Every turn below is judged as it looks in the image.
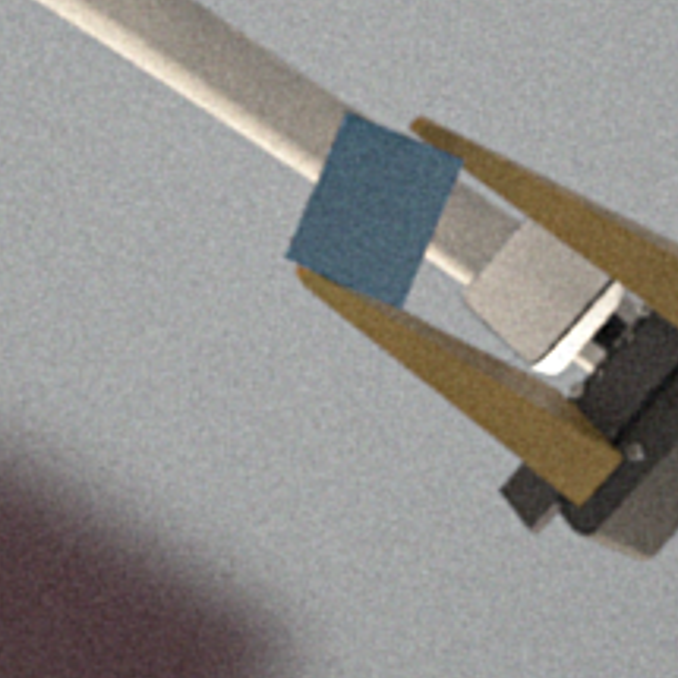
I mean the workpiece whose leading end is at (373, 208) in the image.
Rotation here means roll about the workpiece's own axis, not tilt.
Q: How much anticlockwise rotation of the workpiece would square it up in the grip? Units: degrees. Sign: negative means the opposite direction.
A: -16
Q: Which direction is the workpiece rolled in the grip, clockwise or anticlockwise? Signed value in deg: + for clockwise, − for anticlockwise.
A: -16
